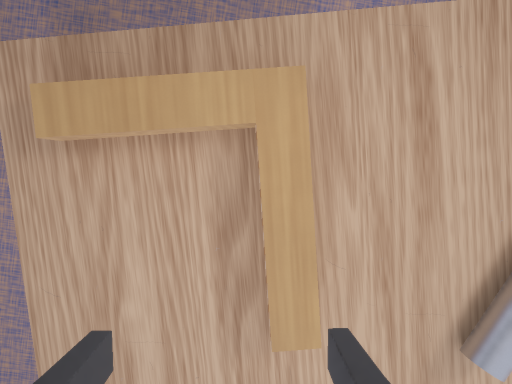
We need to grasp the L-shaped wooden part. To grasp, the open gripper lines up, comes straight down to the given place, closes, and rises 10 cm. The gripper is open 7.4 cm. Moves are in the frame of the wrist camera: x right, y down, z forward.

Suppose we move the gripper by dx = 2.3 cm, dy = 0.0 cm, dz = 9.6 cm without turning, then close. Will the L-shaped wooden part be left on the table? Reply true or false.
false
